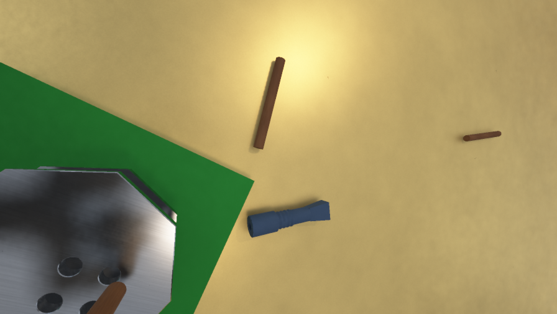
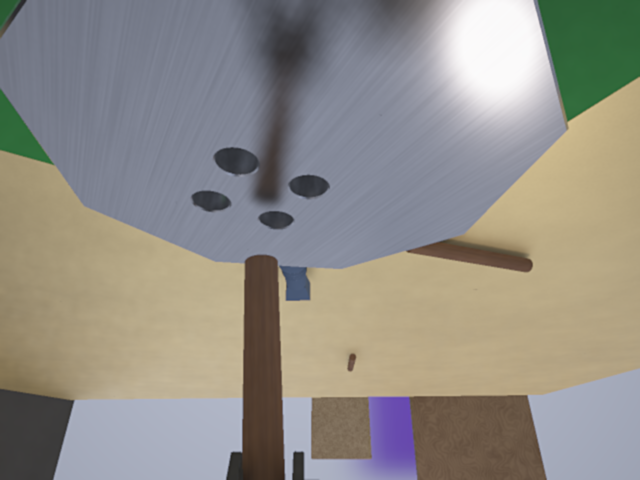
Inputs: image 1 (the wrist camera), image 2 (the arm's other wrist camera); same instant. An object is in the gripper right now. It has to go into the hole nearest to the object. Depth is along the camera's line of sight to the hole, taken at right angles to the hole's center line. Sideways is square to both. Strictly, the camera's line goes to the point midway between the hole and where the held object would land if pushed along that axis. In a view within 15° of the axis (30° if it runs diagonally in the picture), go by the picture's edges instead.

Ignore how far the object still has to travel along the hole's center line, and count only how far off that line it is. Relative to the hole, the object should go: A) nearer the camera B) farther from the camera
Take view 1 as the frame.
A

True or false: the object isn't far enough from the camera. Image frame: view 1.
False
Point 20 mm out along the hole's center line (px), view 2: (271, 308)
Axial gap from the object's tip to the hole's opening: 8.3 mm
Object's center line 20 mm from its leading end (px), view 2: (262, 354)
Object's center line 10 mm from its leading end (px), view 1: (106, 304)
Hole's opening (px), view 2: (276, 220)
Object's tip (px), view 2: (261, 262)

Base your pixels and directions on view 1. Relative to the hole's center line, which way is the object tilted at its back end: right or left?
Left
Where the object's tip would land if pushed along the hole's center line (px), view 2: (263, 228)
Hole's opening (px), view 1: (109, 276)
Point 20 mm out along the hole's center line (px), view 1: (93, 304)

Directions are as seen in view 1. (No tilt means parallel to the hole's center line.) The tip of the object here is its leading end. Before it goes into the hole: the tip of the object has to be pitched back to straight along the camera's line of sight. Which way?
Toward the lens
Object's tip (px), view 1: (115, 291)
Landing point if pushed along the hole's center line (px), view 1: (120, 280)
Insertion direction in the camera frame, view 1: [-0.40, 0.00, 0.92]
